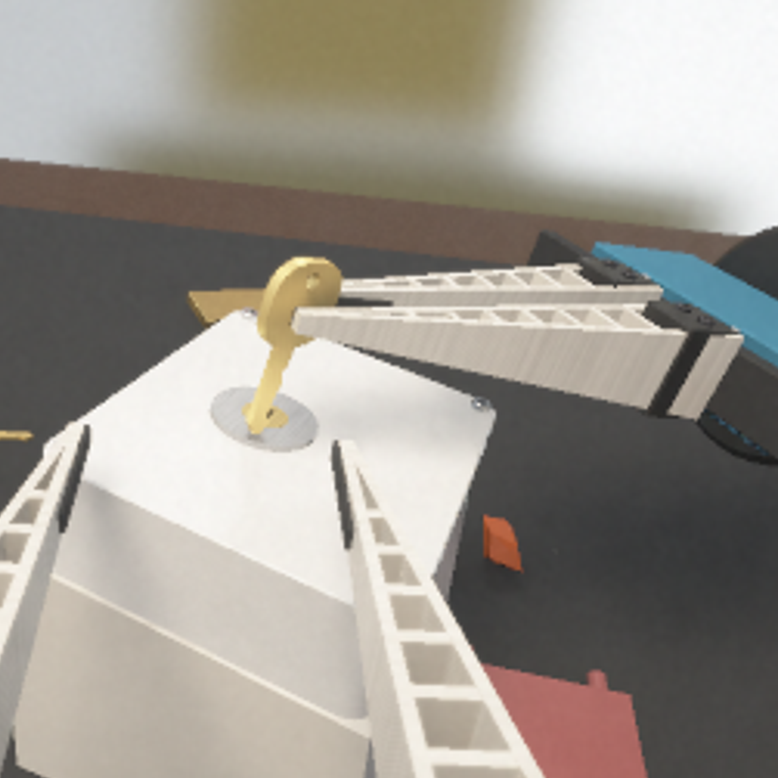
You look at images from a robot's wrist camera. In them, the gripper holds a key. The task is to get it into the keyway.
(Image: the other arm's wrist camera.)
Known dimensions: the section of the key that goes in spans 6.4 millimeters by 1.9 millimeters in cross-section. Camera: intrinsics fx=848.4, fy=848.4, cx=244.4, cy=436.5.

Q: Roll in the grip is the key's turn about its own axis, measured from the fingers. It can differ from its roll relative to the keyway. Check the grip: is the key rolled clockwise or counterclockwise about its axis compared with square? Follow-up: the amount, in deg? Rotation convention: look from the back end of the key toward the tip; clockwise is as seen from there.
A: Hard to tell from this view: somewhere between 16 degrees clockwise and 40 degrees counterclockwise. A closer look or another angle would help.
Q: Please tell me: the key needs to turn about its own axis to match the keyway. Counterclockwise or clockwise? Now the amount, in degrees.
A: Unclear from this view: somewhere between 7 degrees counterclockwise and 63 degrees counterclockwise. I'd look again from closer, or from another side.
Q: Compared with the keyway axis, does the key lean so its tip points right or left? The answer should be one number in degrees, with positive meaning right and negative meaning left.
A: -4
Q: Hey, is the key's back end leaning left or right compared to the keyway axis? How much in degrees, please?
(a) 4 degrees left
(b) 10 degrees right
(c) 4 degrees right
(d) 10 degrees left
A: c
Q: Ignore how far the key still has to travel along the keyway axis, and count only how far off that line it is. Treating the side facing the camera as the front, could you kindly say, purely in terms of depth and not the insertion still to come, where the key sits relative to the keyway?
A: In front of it
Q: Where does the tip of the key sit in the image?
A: [254, 431]
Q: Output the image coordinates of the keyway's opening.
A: [265, 414]
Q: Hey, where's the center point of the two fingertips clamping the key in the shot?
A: [286, 309]
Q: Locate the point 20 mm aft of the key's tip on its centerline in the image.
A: [279, 361]
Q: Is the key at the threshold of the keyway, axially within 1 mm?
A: Yes
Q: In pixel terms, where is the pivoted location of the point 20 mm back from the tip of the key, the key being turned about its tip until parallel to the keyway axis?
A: [273, 361]
